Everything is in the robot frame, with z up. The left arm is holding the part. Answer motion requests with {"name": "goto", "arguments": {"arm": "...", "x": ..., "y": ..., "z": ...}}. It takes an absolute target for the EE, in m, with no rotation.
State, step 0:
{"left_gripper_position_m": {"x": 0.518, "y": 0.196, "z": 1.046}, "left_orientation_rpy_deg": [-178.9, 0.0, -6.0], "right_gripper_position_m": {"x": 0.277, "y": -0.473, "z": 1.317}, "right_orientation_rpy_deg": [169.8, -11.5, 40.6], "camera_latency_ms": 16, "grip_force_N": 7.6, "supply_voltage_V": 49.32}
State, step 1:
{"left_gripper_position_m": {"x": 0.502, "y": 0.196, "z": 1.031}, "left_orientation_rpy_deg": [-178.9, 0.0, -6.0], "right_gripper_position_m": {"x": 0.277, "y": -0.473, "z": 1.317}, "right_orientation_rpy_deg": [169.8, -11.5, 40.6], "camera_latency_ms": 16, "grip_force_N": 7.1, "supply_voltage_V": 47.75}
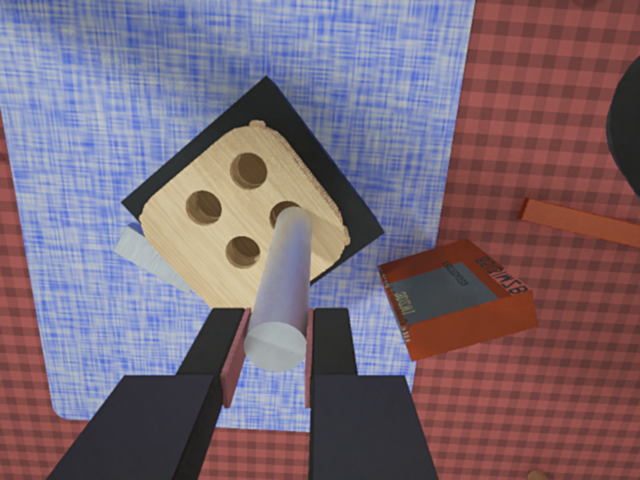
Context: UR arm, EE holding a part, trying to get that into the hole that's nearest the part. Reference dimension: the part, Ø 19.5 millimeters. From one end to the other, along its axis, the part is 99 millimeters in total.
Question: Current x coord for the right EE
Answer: 0.277

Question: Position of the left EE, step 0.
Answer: {"x": 0.518, "y": 0.196, "z": 1.046}
